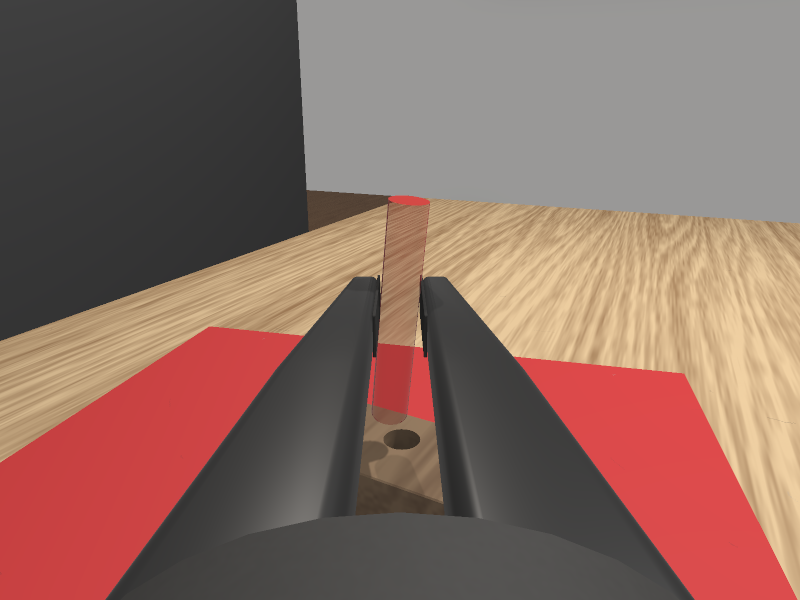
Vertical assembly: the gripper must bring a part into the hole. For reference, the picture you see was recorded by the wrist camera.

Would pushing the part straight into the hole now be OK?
No. Swing the part's rear end 5° left and 4° away from the camera, pivoting on its leading end. Move the part 4 mm right and 5 mm away from the camera. Then push it straight in.
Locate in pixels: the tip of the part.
(389, 415)
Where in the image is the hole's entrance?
(401, 439)
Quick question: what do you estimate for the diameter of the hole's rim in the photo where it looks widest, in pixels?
37 px
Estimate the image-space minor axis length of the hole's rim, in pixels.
20 px
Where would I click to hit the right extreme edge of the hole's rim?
(420, 439)
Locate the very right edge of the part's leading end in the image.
(405, 416)
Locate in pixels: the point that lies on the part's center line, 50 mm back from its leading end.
(402, 269)
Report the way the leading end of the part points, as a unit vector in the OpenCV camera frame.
[-0.09, 0.92, 0.38]
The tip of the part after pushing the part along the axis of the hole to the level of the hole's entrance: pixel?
(389, 447)
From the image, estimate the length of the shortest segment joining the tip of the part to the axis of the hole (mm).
6 mm
